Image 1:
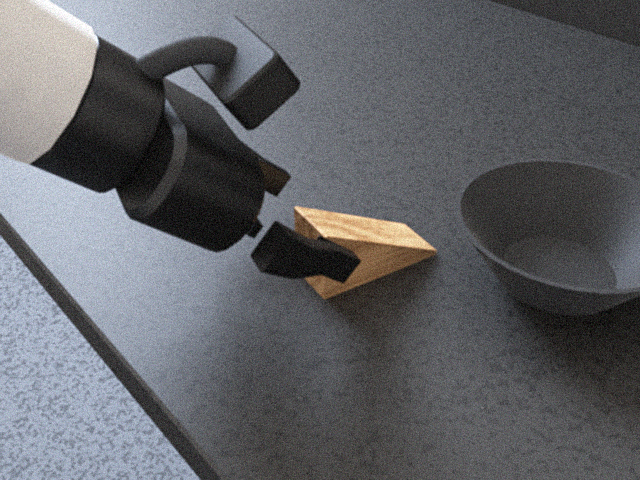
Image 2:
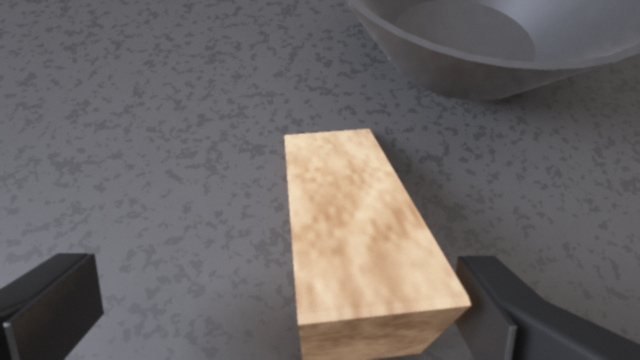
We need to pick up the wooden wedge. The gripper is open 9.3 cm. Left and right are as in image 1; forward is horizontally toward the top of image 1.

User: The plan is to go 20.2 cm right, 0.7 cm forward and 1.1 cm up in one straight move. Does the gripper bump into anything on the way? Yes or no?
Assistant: Yes
